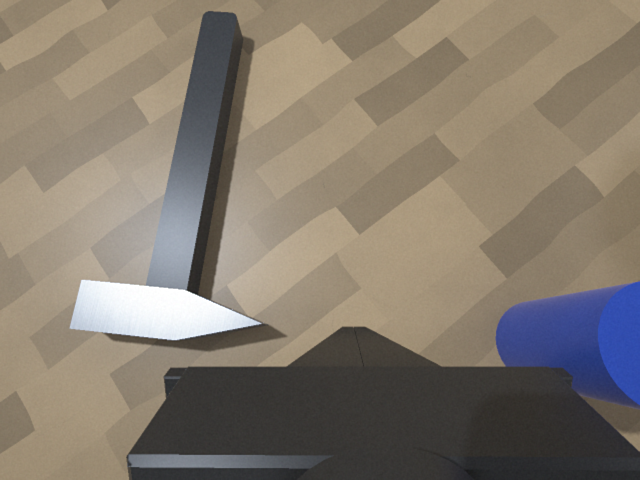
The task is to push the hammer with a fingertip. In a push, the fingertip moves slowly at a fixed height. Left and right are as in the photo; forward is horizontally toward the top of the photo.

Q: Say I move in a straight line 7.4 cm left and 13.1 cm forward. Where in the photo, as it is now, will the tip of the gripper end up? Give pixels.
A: (204, 72)

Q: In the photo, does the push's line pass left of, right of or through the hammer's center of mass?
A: Right of it

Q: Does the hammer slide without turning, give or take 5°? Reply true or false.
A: false
